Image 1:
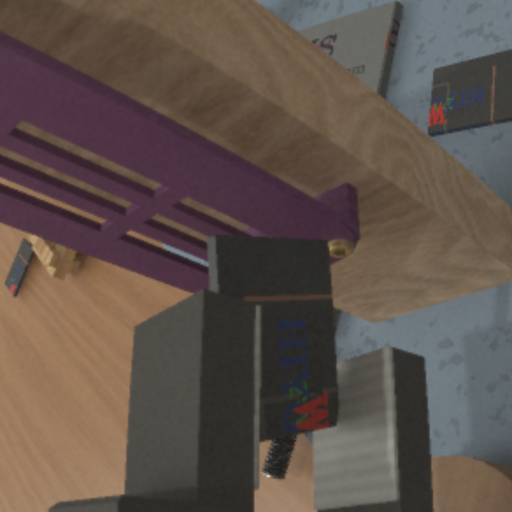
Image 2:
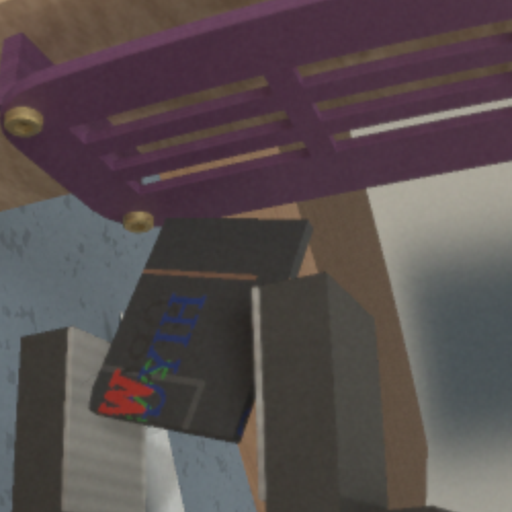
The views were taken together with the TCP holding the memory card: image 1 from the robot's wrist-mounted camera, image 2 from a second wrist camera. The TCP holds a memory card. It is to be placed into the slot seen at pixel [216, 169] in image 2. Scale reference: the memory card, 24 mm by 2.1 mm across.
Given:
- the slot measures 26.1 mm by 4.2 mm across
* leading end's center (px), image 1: (271, 238)
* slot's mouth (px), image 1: (238, 229)
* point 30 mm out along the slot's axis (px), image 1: (234, 400)
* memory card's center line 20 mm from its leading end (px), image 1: (279, 362)
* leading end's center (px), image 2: (236, 221)
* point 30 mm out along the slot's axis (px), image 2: (221, 381)
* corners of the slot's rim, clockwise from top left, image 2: (125, 182), (302, 141), (311, 156), (139, 195)
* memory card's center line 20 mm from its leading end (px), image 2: (188, 344)
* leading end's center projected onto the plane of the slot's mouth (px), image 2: (235, 194)
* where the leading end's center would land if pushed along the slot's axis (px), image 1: (271, 213)
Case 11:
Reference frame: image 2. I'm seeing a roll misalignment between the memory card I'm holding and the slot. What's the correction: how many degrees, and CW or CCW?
6° CW
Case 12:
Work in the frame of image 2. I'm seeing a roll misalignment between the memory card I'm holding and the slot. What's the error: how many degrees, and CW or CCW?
6° CCW
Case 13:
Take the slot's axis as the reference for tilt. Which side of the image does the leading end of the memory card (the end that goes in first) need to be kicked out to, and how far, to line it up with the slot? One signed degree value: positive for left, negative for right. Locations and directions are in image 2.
20°
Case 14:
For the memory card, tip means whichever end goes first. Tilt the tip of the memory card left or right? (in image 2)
Left
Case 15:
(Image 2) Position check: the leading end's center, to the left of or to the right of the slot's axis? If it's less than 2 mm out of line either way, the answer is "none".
right
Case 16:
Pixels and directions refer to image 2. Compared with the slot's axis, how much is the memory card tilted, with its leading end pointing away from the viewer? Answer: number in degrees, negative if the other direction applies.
5
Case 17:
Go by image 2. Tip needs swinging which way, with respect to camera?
Toward the camera.
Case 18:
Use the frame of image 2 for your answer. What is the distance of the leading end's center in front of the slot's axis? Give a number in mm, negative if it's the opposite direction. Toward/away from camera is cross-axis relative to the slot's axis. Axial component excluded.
-7.4
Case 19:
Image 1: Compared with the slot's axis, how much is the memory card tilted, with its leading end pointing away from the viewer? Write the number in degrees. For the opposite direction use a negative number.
-20
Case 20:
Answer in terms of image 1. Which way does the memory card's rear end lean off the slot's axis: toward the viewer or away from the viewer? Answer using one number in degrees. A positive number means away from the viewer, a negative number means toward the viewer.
20
